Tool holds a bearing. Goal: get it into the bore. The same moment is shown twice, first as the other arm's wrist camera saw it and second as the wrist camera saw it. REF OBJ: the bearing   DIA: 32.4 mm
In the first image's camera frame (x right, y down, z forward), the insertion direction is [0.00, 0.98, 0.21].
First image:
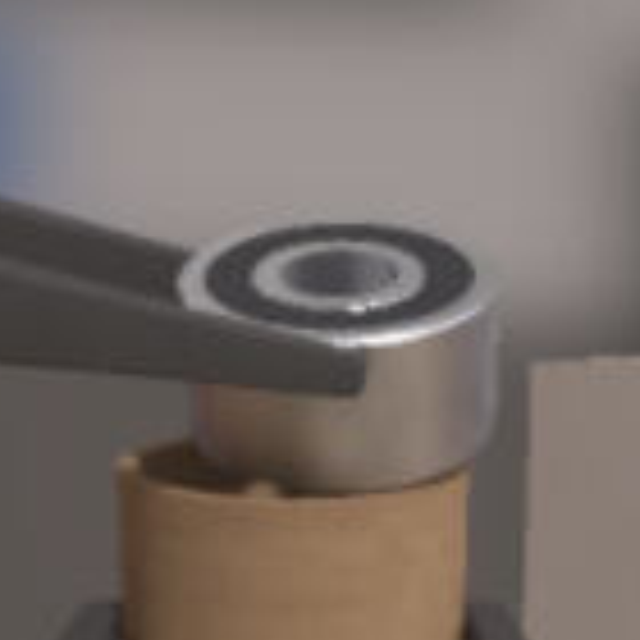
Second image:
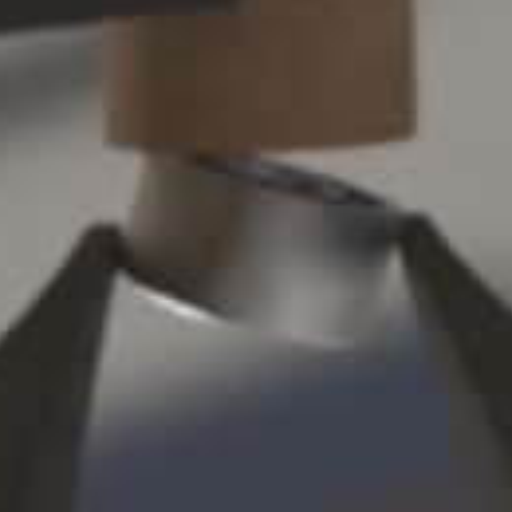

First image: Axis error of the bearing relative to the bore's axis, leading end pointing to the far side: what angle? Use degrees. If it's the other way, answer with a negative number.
18
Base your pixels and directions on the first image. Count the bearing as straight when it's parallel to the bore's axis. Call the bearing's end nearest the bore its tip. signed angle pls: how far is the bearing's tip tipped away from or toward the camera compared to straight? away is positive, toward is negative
+18°
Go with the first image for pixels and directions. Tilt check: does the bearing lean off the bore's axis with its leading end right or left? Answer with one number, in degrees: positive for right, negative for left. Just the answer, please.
1
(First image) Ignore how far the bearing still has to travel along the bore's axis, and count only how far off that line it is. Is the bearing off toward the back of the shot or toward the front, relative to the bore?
Toward the back
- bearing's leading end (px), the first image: [341, 413]
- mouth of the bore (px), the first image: [292, 462]
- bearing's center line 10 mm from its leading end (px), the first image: [339, 327]
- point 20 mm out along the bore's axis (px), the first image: [292, 273]
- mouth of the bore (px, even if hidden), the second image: [261, 137]
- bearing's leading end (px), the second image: [276, 174]
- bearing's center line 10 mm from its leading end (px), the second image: [254, 252]
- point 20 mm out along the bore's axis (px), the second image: [266, 303]
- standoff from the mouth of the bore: 5.0 mm
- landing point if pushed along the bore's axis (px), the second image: [275, 133]
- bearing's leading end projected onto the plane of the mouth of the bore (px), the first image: [340, 459]
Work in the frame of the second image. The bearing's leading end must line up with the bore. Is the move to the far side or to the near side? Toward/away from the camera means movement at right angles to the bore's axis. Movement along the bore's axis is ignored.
near side
